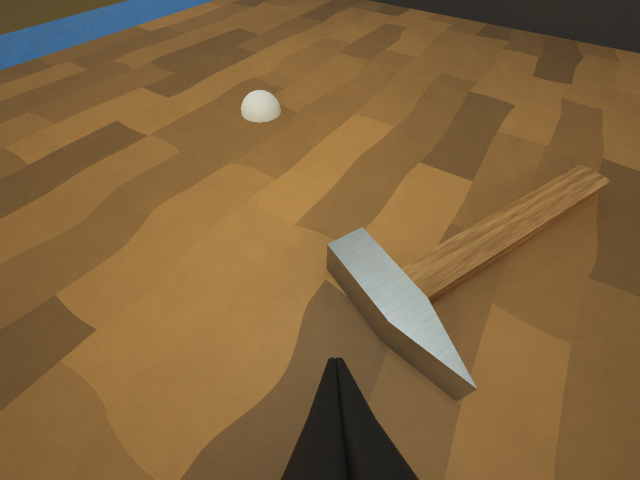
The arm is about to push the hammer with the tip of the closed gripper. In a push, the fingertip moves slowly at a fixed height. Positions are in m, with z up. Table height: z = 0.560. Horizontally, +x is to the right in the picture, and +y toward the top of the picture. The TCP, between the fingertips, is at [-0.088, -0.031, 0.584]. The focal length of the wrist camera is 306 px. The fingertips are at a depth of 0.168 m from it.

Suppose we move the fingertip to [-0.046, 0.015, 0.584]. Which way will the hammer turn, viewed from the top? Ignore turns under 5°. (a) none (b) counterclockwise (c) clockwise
a
